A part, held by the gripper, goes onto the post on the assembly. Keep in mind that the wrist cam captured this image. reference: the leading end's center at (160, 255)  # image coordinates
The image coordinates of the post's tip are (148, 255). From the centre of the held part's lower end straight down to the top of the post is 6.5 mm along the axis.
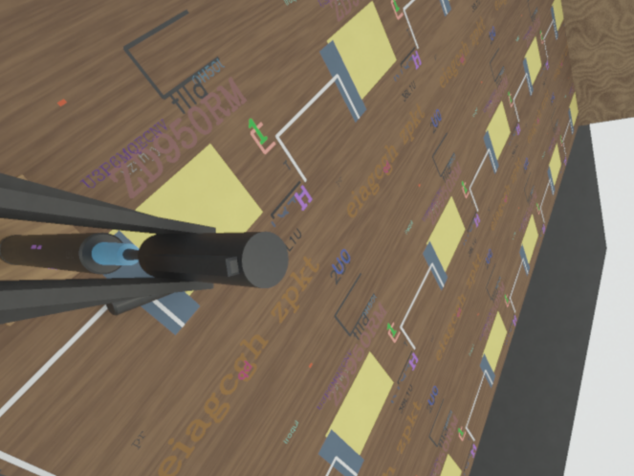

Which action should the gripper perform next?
It's lined up and straight, so slide it straight on.
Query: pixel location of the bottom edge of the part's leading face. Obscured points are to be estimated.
(159, 277)
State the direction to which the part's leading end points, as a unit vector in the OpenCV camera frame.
[-0.80, -0.03, 0.60]
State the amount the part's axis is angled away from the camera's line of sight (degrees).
26
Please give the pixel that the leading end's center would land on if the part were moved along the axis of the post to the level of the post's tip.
(148, 255)
